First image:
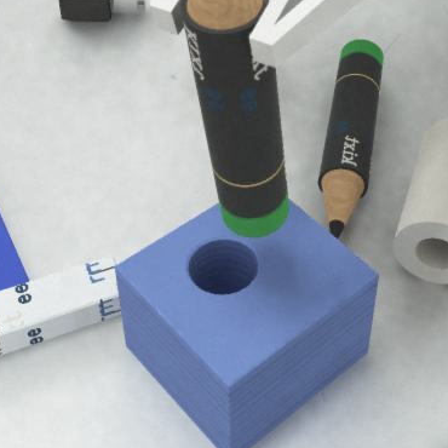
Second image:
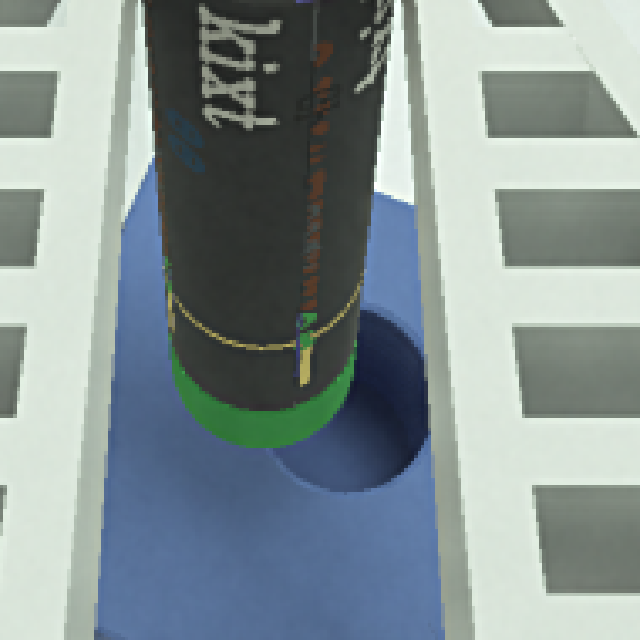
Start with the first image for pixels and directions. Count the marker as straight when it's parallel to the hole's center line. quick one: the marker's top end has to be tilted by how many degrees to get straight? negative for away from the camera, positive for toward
-8°
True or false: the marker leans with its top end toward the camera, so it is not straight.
True
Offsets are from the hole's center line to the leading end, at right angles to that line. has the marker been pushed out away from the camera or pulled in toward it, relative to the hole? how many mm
pulled in toward the camera, 2.7 mm
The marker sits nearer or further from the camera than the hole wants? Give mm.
Nearer, 2.7 mm.
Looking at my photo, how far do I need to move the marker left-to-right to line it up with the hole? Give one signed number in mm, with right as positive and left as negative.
-8.8 mm
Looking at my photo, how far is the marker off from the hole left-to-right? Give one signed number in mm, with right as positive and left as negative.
+8.8 mm
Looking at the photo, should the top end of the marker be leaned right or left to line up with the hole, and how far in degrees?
Right, 5°
